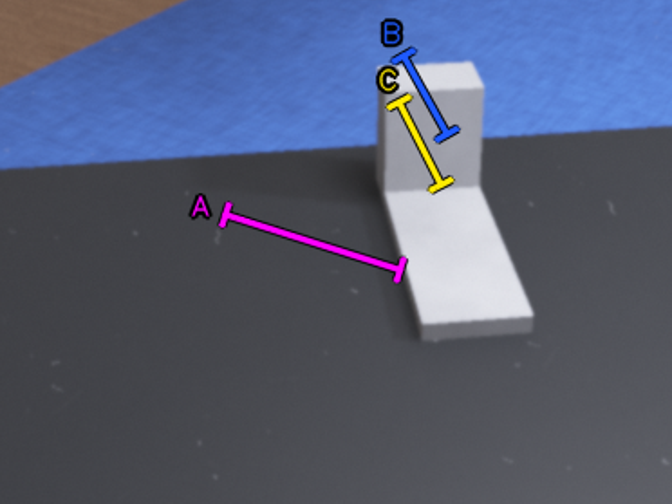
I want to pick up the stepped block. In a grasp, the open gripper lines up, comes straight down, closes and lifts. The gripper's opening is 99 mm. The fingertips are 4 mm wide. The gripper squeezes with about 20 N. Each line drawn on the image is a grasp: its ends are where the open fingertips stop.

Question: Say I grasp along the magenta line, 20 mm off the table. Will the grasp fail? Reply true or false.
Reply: true
